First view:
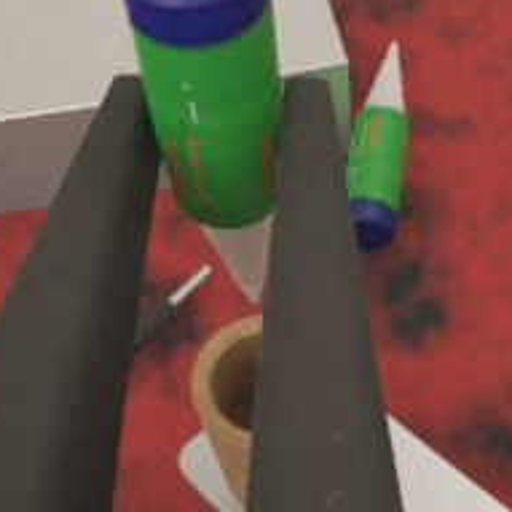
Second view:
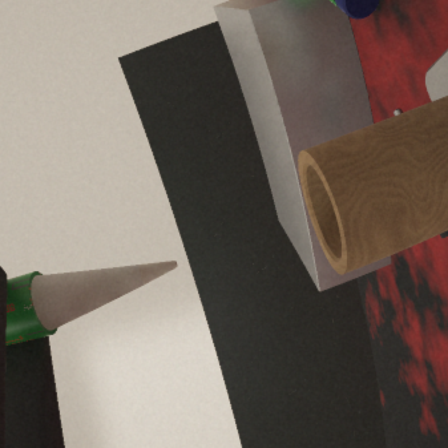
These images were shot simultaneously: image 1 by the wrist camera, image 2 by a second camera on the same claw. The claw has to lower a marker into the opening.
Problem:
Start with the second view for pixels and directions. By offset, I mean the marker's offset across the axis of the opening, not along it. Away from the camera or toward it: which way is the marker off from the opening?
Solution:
toward
